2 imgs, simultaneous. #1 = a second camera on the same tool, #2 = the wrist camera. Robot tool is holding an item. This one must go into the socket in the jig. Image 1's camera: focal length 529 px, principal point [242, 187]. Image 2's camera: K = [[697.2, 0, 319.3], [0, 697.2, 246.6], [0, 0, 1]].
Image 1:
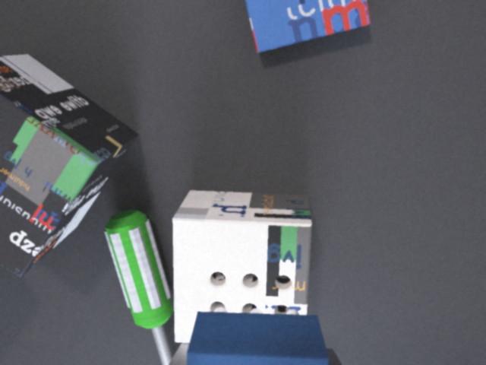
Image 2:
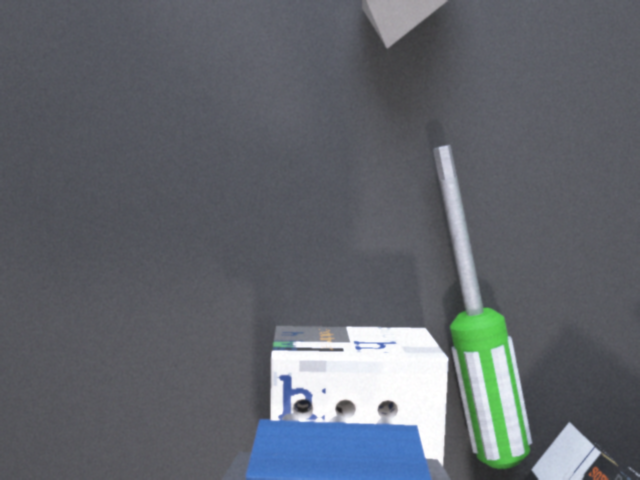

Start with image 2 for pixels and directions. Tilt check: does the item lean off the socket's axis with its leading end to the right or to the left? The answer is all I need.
Right
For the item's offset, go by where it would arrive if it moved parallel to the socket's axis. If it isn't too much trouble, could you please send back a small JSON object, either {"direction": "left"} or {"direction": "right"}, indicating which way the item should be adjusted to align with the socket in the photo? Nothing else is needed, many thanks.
{"direction": "right"}
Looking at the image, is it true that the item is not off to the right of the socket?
Yes
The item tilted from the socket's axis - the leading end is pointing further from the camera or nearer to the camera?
Nearer
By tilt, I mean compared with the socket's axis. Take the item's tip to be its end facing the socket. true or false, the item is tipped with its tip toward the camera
true
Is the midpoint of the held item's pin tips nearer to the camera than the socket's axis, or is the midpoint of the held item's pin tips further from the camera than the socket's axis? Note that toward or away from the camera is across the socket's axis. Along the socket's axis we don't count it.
Nearer
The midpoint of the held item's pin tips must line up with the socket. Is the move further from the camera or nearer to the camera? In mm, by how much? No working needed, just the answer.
Further, 3.9 mm
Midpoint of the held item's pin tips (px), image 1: [256, 331]
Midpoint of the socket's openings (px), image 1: [250, 296]
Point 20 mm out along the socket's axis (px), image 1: [246, 324]
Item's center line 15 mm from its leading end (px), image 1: [256, 354]
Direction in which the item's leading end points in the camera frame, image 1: [0.02, -0.20, 0.98]
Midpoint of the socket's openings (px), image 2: [345, 431]
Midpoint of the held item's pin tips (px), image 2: [337, 445]
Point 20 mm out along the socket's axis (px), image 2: [349, 461]
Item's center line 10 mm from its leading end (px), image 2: [337, 465]
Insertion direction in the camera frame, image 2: [-0.03, -0.12, 0.99]
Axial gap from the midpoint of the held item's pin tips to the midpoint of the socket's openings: 18.3 mm
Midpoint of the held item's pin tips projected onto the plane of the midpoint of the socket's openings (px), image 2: [333, 419]
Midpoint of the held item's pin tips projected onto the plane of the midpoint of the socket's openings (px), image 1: [258, 305]
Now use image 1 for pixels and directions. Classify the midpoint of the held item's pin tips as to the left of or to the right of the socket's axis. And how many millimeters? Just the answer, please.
Right, 3.6 mm
